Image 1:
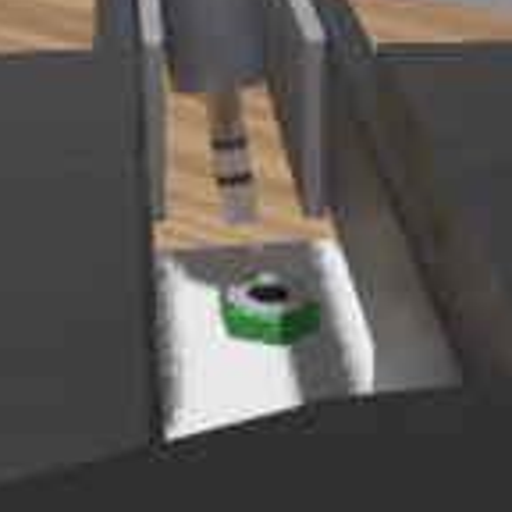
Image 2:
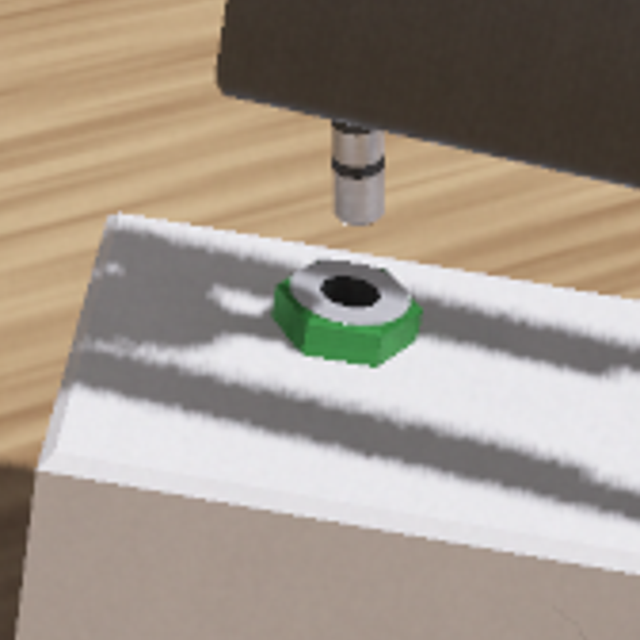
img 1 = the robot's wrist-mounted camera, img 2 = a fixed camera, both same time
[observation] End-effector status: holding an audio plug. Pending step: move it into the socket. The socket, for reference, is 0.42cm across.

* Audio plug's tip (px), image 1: (240,223)
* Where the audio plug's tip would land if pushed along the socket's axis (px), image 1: (241,294)
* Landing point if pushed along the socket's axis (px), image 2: (342,311)
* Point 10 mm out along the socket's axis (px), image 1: (268,199)
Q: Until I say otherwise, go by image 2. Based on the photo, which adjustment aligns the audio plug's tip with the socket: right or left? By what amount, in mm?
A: Right, 0.3 mm
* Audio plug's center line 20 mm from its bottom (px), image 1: (211,22)
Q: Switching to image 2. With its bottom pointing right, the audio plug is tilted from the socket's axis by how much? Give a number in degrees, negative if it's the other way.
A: +9
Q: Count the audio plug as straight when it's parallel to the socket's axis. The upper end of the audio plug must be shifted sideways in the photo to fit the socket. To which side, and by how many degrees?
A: Right, 9°
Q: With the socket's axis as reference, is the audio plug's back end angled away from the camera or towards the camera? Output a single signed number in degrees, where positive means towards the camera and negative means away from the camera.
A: +6
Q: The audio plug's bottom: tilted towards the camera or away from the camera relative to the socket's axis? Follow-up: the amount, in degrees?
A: Away, 6°
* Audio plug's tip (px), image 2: (359,216)
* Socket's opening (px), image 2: (350,292)
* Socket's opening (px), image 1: (268,294)
